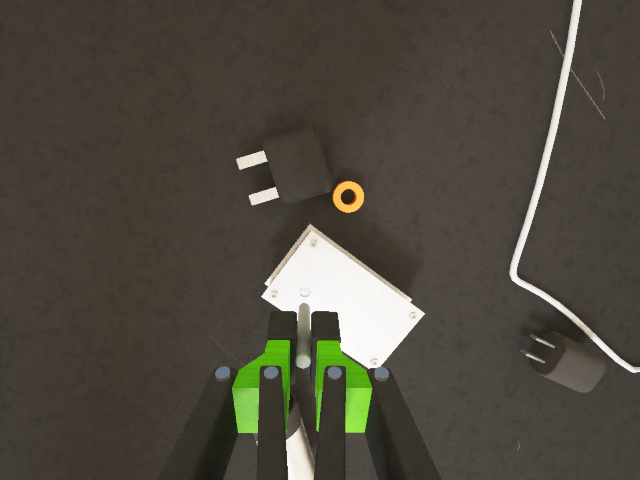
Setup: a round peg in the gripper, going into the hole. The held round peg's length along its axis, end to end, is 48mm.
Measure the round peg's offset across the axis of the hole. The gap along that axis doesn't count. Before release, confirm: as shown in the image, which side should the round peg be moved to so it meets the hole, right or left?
Right

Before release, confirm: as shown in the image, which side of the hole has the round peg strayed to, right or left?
Left

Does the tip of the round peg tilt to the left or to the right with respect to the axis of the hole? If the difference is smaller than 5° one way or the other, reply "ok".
ok

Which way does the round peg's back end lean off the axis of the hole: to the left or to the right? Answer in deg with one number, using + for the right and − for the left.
-2

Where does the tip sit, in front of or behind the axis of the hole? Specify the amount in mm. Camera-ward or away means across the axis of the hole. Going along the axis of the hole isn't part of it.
in front, 3 mm

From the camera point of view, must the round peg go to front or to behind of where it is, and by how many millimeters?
To behind, 3 mm
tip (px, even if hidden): (304, 307)
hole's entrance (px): (305, 292)
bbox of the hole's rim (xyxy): [300, 287, 310, 296]
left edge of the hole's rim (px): (300, 292)
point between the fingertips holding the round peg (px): (303, 334)
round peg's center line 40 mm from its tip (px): (303, 349)
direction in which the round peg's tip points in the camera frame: [-0.04, -0.21, 0.98]
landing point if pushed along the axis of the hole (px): (302, 287)
